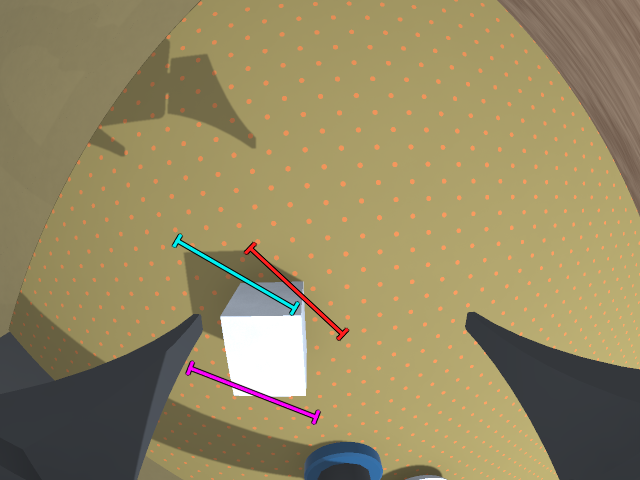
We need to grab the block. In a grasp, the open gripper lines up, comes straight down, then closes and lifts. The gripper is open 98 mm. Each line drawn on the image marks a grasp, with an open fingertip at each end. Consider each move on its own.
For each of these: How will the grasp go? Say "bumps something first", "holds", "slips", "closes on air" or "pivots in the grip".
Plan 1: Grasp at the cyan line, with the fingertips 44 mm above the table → bumps something first
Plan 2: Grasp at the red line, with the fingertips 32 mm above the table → slips
